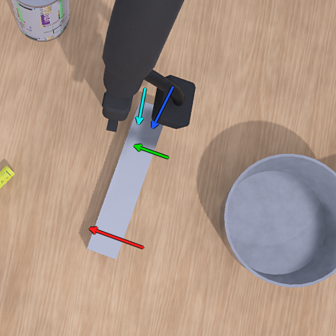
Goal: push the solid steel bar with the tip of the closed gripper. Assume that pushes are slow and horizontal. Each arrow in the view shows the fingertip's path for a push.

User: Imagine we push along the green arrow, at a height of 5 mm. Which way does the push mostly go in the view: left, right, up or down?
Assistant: left

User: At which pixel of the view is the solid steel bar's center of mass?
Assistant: [127, 179]

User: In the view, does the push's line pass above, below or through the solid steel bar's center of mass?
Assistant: Above it

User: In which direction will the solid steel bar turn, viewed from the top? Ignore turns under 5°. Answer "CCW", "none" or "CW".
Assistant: CCW
